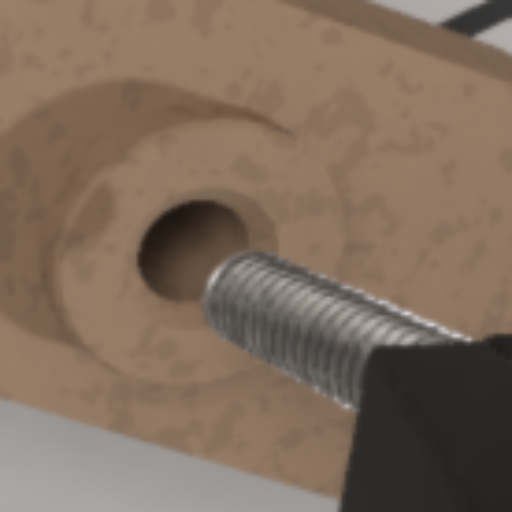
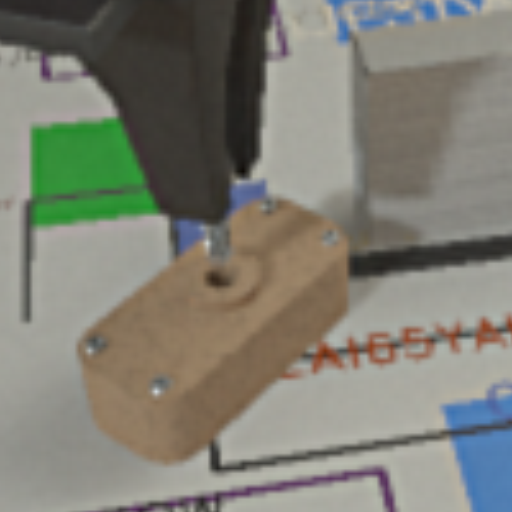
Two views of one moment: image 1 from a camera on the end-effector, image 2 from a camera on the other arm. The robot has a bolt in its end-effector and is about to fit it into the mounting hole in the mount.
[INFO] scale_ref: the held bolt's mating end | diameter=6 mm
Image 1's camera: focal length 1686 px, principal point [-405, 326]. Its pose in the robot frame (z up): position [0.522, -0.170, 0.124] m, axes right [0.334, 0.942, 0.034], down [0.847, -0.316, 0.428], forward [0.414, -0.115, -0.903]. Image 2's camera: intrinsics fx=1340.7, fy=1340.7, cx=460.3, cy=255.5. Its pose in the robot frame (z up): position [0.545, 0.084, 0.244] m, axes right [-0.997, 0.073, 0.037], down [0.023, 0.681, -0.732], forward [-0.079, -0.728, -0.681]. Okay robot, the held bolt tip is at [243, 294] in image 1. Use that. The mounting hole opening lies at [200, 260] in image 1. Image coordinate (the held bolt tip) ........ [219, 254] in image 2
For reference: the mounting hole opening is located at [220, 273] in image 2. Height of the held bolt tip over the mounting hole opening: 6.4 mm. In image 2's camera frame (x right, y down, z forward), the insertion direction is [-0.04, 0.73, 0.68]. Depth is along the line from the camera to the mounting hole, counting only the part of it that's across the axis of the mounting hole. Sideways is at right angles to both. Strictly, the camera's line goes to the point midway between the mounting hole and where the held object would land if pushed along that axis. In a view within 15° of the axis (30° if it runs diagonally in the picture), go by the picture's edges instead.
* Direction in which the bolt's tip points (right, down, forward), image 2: [-0.10, 0.56, 0.83]
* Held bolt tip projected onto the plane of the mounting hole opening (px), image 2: [221, 274]
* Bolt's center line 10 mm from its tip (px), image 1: [350, 347]
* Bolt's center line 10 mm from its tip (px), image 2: [216, 229]

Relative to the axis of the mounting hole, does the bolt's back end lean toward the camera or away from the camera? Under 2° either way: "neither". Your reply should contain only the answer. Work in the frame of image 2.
Toward

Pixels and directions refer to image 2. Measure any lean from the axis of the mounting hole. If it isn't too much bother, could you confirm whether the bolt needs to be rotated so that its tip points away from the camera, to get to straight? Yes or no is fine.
No
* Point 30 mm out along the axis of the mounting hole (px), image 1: [424, 505]
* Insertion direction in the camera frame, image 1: [-0.03, -0.43, 0.90]
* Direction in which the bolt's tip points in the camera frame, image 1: [-0.23, -0.31, 0.92]
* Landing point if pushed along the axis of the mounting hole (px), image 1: [205, 253]

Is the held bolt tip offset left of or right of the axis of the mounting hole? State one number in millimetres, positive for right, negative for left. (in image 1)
0.5

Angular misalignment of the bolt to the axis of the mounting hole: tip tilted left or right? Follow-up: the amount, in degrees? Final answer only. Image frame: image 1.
Left, 13°
